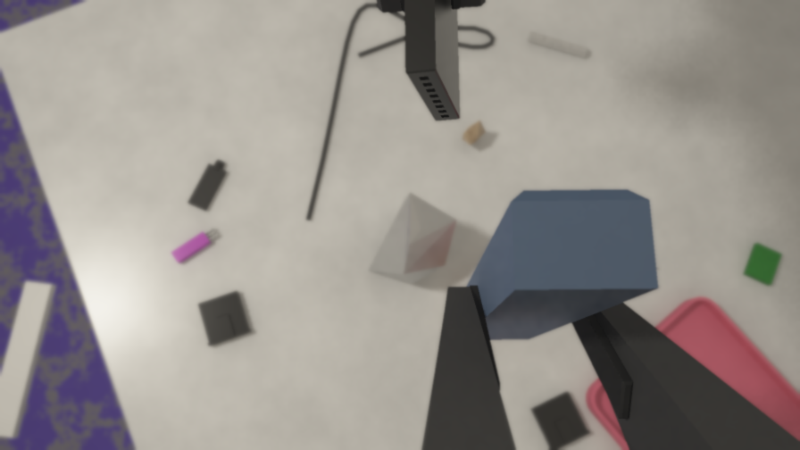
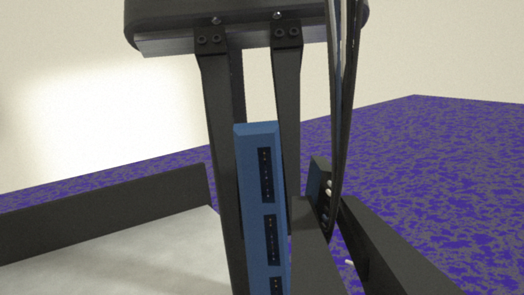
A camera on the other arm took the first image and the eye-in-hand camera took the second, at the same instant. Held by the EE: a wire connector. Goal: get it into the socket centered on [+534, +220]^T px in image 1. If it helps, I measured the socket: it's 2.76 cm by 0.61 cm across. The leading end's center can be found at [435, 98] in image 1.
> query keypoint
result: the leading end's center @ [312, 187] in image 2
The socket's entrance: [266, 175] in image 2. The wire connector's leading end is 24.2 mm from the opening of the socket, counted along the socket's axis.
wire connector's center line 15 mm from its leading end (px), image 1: [434, 26]
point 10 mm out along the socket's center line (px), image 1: [532, 169]
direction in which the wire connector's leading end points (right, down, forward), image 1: [0.01, 0.98, -0.18]
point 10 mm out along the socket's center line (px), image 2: [267, 183]
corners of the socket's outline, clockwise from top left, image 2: [257, 147], [270, 146], [275, 203], [262, 204]
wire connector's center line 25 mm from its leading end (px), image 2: [322, 207]
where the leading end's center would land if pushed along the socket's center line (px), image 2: [305, 169]
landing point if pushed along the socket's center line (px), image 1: [437, 220]
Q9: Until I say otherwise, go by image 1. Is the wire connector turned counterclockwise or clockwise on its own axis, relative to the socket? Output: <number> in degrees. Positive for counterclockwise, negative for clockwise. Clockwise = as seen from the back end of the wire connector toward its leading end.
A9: -13
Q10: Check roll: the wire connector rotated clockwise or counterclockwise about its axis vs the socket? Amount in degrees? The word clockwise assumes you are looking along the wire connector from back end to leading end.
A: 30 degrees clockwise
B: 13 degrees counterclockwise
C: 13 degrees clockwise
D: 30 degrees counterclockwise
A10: C
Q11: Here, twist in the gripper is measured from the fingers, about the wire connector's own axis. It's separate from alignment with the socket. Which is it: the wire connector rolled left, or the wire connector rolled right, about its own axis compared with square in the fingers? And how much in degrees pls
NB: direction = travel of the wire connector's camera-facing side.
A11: left, 8 degrees
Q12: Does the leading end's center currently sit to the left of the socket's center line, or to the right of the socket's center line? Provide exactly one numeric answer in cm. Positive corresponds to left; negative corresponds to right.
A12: 1.78
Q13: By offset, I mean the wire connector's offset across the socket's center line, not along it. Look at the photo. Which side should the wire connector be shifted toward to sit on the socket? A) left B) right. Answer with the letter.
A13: B
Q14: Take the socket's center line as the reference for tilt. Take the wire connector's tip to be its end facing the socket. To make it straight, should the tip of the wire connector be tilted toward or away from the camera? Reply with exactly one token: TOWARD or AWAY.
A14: TOWARD
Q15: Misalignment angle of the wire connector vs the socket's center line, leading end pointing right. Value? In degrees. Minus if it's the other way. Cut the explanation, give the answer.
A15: 0
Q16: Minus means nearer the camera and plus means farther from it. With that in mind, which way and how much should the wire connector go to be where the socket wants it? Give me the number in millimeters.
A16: +3.3 mm
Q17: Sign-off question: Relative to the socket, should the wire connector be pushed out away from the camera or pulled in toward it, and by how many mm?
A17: Out away from the camera, 3.3 mm
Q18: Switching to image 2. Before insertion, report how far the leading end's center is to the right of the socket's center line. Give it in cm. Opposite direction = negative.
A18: 1.81
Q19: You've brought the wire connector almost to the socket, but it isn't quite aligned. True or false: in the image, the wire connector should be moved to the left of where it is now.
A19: True
